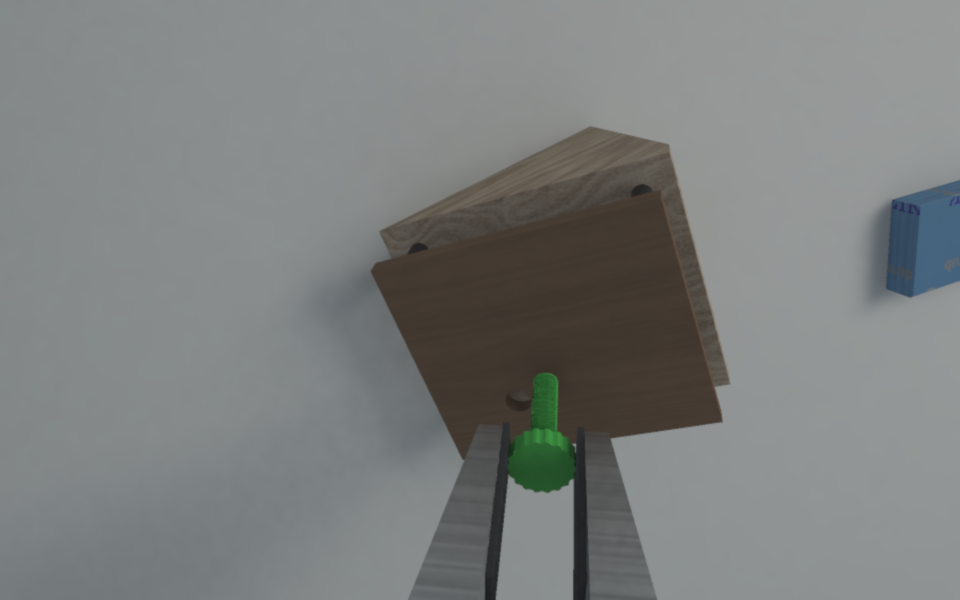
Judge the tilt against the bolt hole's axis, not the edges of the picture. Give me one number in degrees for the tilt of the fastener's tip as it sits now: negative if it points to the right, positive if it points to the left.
+5°
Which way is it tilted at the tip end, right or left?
left
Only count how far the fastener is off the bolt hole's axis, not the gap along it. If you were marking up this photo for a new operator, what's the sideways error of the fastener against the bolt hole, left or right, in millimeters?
Right, 6 mm
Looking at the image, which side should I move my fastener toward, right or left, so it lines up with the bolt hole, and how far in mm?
Left, 6 mm
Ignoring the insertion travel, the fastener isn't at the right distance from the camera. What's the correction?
Move it farther from the camera.
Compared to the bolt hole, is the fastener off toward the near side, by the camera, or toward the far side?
Toward the near side, 9 mm.
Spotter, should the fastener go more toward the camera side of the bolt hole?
No
